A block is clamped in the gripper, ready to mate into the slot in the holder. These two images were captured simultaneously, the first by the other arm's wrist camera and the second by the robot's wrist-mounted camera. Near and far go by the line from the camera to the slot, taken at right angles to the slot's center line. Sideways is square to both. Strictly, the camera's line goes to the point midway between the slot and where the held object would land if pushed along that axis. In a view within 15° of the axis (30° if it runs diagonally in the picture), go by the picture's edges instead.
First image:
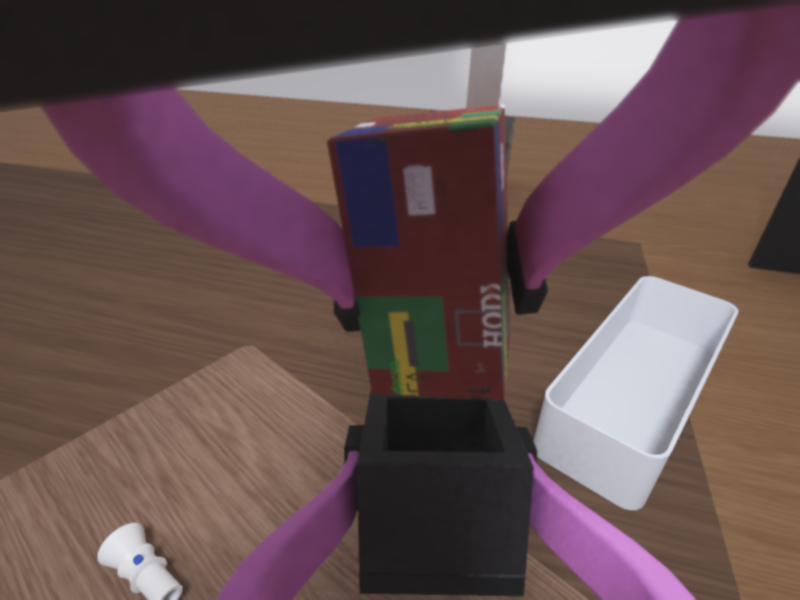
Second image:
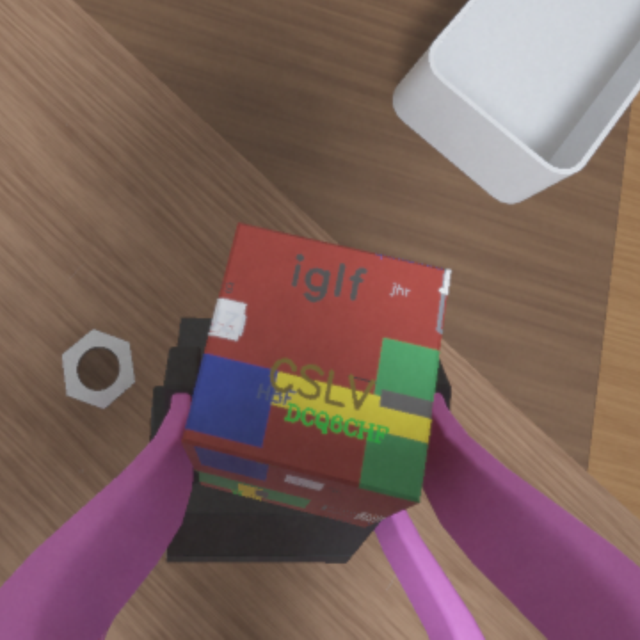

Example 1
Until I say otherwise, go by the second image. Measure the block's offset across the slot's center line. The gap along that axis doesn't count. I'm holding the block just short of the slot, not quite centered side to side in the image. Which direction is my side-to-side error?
Rightward.

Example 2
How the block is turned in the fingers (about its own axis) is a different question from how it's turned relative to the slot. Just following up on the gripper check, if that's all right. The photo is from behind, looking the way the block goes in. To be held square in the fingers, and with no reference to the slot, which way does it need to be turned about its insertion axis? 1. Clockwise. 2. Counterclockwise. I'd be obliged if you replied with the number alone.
2

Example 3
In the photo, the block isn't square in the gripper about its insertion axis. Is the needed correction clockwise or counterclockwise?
Counterclockwise

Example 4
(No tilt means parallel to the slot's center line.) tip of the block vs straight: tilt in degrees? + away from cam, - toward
+14°

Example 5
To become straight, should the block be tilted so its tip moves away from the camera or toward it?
It should be tilted so its tip moves toward the camera.

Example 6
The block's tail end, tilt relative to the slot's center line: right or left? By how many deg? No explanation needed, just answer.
left, 1°

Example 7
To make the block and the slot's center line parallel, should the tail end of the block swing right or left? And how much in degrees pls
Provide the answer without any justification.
right, 1°

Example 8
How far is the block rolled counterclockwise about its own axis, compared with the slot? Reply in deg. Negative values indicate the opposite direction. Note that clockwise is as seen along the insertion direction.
-14

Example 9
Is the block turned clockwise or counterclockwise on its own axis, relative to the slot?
clockwise

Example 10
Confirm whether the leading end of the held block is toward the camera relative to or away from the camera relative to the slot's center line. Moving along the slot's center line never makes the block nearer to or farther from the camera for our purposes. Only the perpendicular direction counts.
toward

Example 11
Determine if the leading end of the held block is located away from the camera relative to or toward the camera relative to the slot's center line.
toward
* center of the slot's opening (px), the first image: (439, 422)
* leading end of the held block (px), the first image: (446, 361)
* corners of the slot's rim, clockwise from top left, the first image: (387, 397), (486, 398), (505, 452), (382, 451)
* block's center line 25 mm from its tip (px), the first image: (439, 283)
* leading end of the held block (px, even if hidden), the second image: (299, 421)
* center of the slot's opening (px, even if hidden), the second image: (276, 410)
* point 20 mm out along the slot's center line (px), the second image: (289, 377)
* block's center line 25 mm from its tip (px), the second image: (306, 400)
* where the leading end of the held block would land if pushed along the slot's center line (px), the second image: (281, 461)
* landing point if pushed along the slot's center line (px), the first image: (444, 442)
